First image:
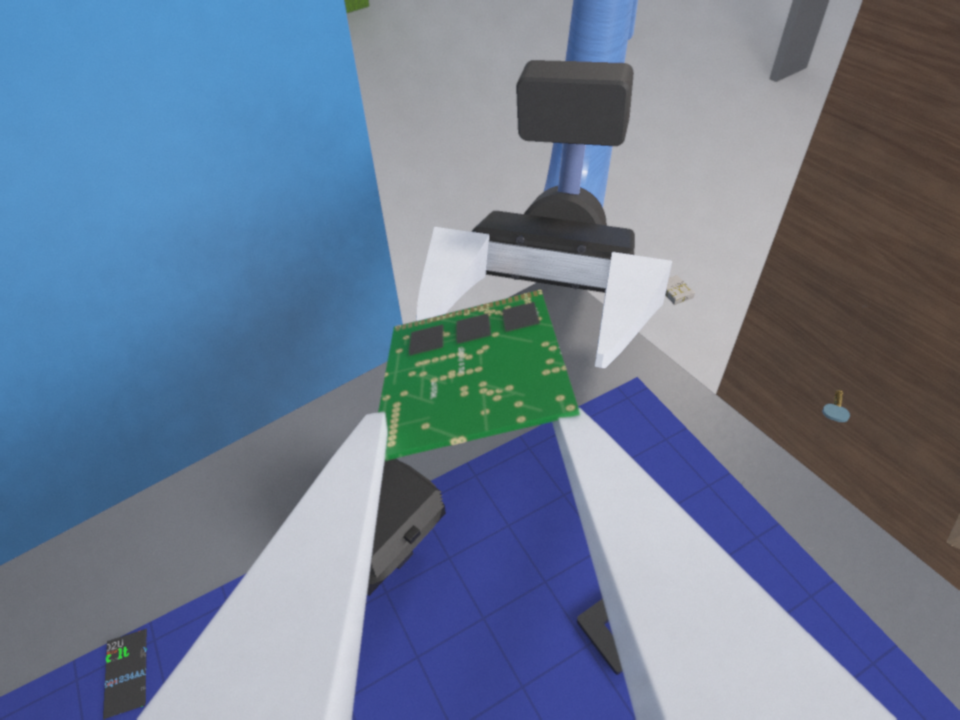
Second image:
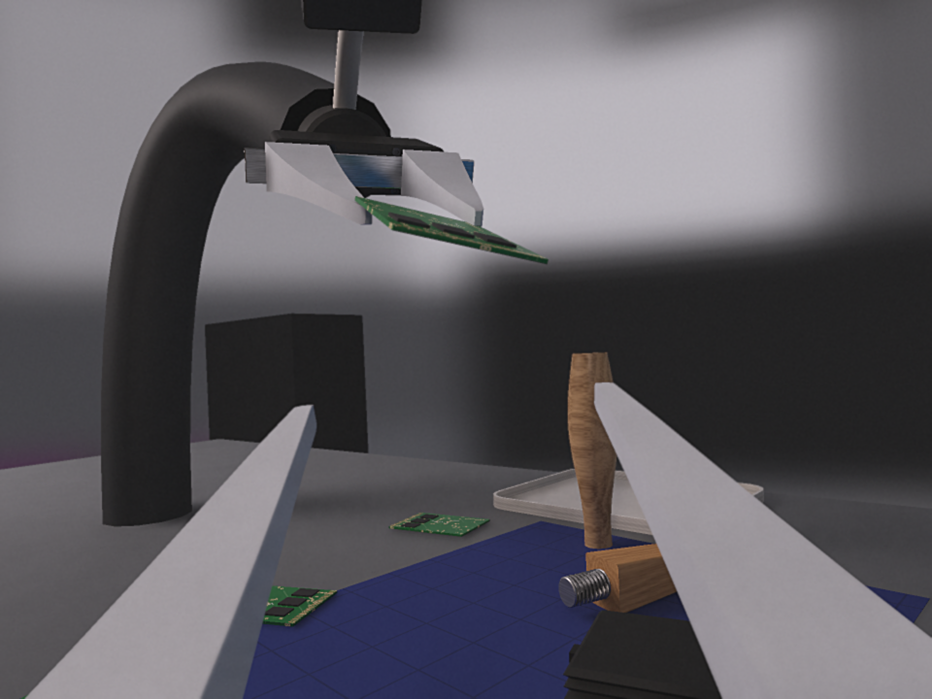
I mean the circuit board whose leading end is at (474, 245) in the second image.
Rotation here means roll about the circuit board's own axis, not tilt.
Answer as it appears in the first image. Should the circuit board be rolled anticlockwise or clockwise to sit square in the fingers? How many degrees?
Clockwise, 11°
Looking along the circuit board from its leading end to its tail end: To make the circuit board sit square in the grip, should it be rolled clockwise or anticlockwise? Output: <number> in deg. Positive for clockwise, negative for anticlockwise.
-11
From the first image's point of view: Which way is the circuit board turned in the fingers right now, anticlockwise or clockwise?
Anticlockwise
